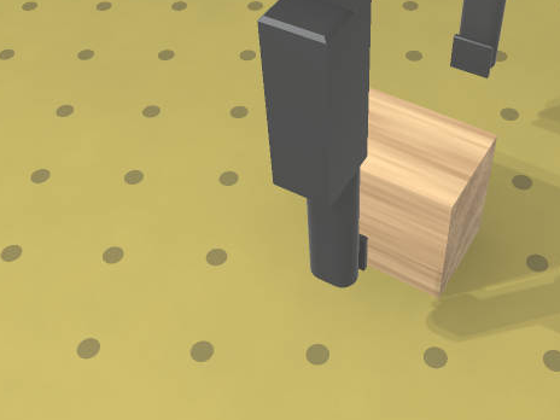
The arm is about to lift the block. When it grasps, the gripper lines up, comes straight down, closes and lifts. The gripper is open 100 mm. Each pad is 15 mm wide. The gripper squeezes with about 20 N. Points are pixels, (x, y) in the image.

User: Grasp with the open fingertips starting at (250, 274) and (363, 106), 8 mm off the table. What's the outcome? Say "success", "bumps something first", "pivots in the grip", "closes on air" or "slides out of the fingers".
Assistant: closes on air
